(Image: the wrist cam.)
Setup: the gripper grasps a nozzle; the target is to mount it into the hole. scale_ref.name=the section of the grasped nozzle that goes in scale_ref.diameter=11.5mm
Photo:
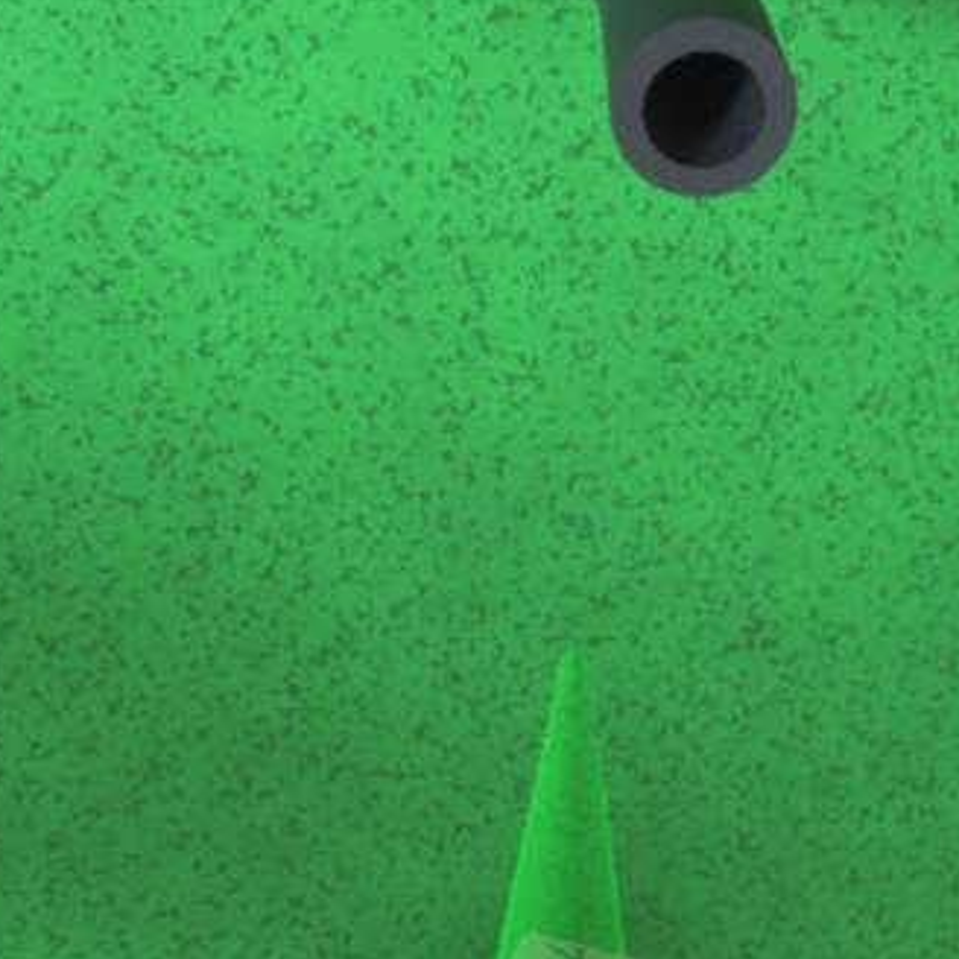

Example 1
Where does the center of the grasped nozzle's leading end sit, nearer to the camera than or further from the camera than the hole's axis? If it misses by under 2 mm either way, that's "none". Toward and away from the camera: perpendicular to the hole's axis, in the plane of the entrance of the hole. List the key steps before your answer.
Leading end at (574, 658), hole at (703, 110)
Gap along the axis ≈ 29.1 mm
Pushed straight in, it lands at (571, 494)
Its miss has a component of 367.8 px further from the camera
Scale that way ≈ 8.38 px/mm
Offset = 367.8 / 8.38 = 43.9 mm
So: Further
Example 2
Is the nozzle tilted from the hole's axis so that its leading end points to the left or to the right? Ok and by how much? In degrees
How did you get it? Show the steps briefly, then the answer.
Leading end at (574, 658)
30 mm back along its center line: (564, 896)
If it were straight, that would be at (578, 897)
The difference has a component of 13.7 px to the left
At about 12.49 px/mm, that's 13.7 / 12.49 = 1.1 mm
Its tail end leans asin(1.1 / 30) = 2° that way, so its leading end points to the right
So: 2 degrees right
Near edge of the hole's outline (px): (699, 50)
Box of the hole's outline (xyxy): [641, 50, 765, 168]
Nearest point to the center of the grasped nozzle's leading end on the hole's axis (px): (732, 224)
